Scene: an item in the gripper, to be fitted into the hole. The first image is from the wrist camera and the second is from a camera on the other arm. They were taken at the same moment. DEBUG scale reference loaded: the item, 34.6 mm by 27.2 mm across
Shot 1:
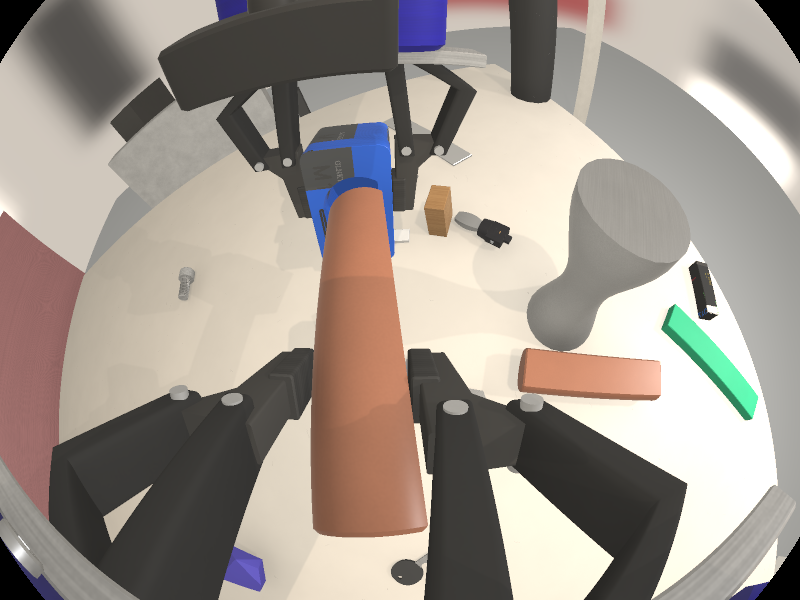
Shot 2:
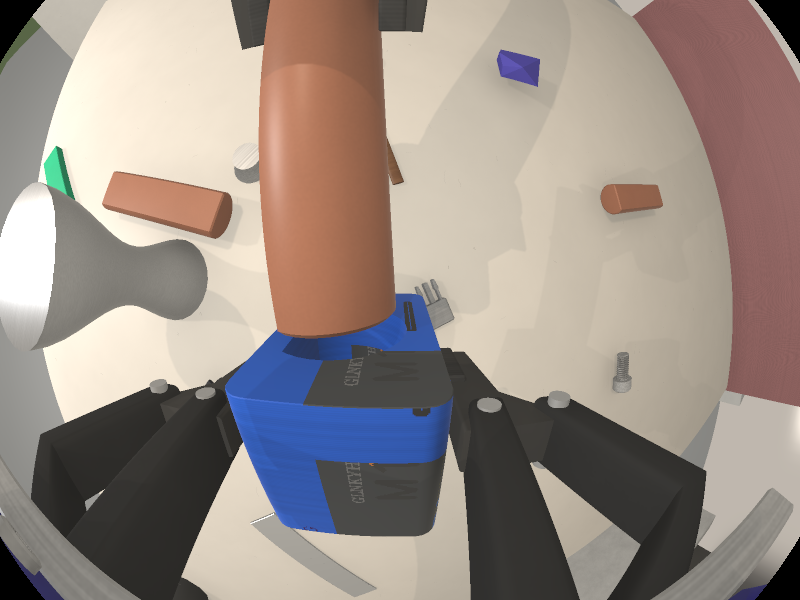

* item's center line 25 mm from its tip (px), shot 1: (364, 248)
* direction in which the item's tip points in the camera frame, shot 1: [-0.11, -0.76, 0.65]
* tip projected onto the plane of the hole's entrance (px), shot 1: (364, 214)
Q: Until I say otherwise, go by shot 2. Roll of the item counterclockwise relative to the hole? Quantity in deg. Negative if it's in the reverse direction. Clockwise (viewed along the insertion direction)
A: 0
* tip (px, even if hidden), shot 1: (363, 217)
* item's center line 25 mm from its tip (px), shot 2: (321, 219)
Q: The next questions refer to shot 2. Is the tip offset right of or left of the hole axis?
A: left
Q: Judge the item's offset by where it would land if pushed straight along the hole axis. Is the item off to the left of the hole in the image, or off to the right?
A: It's off to the left.
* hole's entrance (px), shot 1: (358, 208)
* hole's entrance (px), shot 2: (338, 328)
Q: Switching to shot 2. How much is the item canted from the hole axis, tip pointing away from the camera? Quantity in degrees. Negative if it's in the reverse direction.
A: -1
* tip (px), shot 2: (331, 314)
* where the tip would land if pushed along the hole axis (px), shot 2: (332, 323)
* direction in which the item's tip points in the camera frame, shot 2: [0.05, 0.96, 0.27]
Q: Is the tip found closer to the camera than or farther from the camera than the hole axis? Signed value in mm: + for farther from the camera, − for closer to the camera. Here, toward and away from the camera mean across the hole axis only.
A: 3.8
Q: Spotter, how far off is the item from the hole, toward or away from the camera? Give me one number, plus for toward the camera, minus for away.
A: -3.8 mm
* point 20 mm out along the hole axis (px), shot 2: (334, 250)
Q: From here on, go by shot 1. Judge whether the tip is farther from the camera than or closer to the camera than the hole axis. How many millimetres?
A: 2.9 mm farther
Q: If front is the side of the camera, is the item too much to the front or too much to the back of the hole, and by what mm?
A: Too much to the back, 2.9 mm.
